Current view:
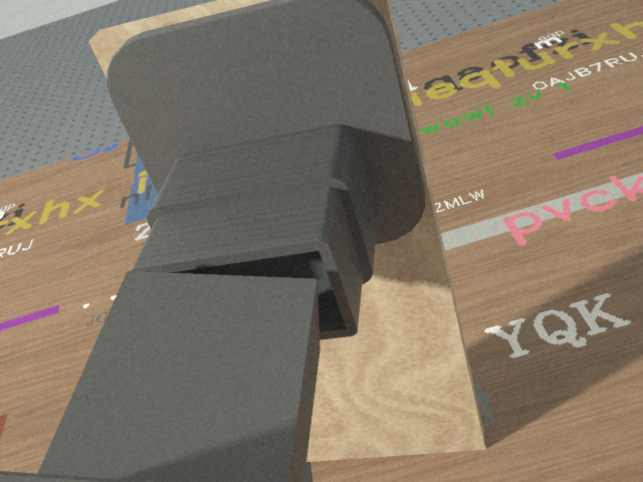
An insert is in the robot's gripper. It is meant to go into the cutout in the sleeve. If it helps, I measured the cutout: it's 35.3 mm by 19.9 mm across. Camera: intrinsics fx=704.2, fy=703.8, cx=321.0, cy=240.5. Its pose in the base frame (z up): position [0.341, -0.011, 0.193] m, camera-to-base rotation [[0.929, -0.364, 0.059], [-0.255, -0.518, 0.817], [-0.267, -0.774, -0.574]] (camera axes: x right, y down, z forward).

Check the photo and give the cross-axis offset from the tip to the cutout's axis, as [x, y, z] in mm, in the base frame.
[1.1, -0.4, -3.3]
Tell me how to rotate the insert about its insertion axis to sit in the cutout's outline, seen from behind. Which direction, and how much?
Counterclockwise, 14.0 degrees
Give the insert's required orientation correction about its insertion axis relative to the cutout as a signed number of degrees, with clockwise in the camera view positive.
-14.0°
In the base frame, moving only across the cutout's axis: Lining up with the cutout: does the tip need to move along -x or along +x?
+x
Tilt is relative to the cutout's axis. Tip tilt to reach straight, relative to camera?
1.9° away from the camera.
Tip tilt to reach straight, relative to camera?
1.9° away from the camera.
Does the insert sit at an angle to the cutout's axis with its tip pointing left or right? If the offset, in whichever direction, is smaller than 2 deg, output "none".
none
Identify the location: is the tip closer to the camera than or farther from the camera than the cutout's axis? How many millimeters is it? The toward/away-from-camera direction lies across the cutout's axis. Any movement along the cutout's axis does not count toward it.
Closer, 2.2 mm
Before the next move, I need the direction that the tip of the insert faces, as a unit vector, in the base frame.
[0.37, 0.93, 0.04]
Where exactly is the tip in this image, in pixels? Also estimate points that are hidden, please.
[228, 306]
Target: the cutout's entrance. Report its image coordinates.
[244, 303]
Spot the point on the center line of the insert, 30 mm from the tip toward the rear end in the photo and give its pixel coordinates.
[190, 448]
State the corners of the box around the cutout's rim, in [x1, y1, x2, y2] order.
[140, 250, 346, 348]
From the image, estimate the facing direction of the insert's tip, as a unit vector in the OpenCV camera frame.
[0.09, -0.65, 0.76]
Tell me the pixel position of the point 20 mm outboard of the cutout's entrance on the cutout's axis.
[221, 384]
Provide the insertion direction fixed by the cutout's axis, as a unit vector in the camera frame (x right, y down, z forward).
[0.11, -0.62, 0.78]
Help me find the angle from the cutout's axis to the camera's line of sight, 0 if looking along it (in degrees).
45.0 deg
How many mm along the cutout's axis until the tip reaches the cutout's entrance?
4.3 mm
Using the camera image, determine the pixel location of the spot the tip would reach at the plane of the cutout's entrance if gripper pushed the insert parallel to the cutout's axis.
[233, 291]
